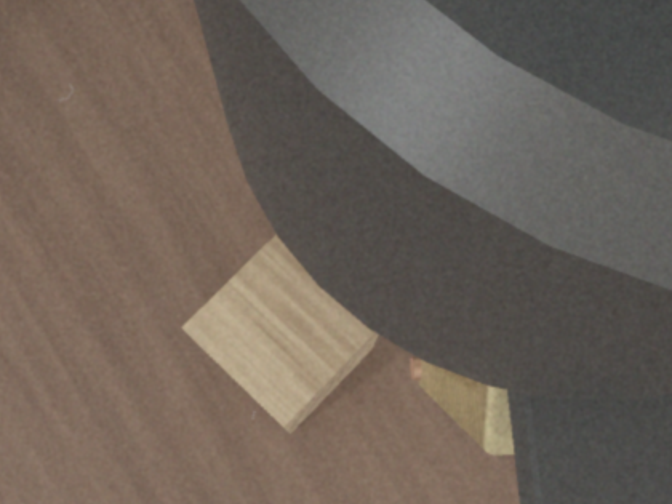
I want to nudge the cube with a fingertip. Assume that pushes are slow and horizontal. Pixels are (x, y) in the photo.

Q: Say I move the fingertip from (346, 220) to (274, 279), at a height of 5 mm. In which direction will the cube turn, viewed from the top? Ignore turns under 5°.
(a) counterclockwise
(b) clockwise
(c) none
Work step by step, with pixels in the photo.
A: In the photo, it goes mostly left.
The center of mass is at (286, 339). Projected to the push's height, it's at (288, 348).
The push's line passes above the center of mass.
Pushing left, above the center of mass, turns it counterclockwise.
Answer: a
